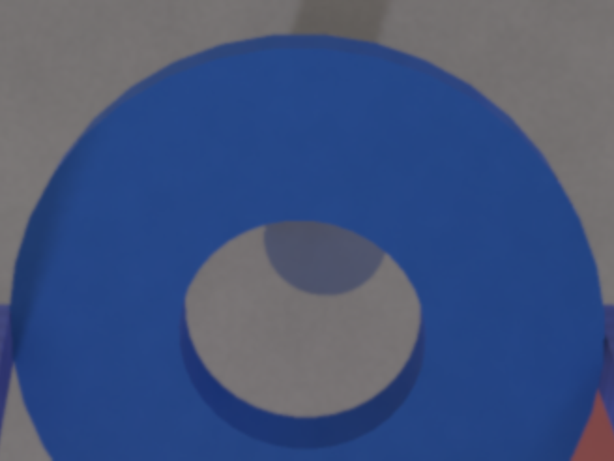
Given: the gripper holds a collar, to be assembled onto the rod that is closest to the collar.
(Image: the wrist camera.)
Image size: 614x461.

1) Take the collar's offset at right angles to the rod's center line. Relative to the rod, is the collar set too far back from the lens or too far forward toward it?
Too far forward toward the lens, 1.7 mm.

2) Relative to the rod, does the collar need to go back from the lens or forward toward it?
Back from the lens, 1.7 mm.

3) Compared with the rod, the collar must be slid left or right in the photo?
Right
